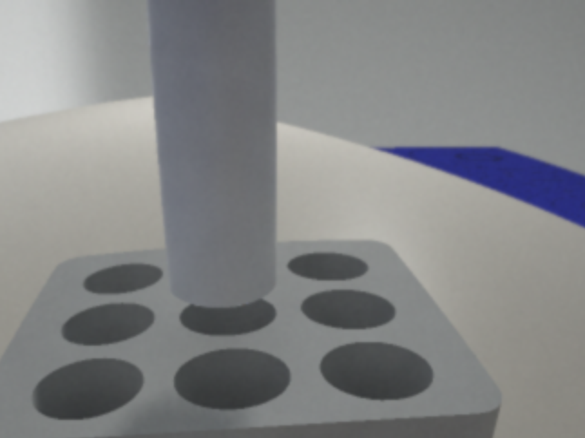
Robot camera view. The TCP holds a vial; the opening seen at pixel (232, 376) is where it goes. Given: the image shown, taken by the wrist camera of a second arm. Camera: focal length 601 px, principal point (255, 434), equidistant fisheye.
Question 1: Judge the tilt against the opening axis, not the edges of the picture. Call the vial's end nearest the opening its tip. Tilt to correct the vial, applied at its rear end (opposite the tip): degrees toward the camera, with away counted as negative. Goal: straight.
-5°

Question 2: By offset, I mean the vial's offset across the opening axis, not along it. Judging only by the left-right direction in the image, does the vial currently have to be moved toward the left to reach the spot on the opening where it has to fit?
No

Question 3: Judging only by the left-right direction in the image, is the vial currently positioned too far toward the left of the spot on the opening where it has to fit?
Yes

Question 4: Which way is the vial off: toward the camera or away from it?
Away from the camera, 17 mm.

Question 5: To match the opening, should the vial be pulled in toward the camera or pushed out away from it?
Pulled in

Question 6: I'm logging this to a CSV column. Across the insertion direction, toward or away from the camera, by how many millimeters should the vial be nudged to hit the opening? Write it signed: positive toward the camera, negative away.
17
